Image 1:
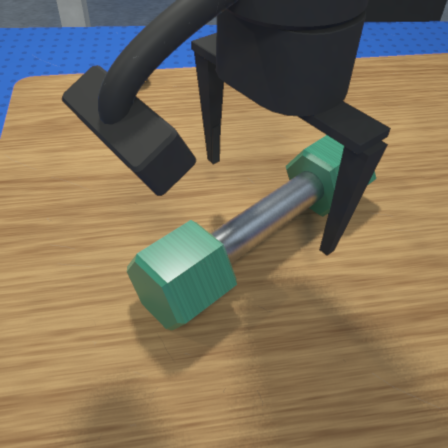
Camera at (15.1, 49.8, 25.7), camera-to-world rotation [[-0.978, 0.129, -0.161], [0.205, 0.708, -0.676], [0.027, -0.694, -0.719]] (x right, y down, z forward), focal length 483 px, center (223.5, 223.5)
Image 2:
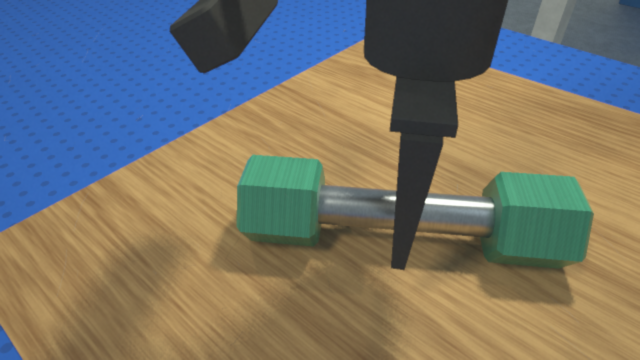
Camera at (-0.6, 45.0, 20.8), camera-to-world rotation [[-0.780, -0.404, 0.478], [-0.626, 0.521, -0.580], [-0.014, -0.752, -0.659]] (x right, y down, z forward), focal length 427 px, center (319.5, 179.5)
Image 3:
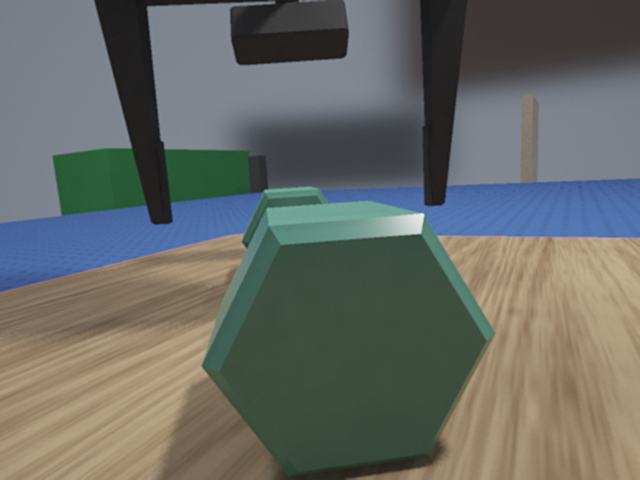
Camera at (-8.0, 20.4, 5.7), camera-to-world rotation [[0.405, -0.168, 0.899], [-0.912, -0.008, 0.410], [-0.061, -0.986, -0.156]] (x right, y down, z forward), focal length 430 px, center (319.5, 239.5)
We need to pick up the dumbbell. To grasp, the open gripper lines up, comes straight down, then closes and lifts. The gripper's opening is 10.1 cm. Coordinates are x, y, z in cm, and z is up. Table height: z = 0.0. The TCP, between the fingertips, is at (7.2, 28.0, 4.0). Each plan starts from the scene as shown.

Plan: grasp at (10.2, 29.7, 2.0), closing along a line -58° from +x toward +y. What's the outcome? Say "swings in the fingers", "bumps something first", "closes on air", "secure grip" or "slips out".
swings in the fingers

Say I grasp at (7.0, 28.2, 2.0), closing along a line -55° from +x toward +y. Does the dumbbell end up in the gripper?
Yes.

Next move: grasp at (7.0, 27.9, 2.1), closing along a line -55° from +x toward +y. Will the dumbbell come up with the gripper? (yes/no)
yes

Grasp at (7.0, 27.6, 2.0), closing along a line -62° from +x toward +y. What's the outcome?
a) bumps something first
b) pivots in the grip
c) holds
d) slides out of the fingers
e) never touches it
c

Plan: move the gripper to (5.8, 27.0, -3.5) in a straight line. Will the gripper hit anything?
Yes

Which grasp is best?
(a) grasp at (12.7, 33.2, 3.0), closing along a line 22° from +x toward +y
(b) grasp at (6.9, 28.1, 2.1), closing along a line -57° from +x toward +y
(b)
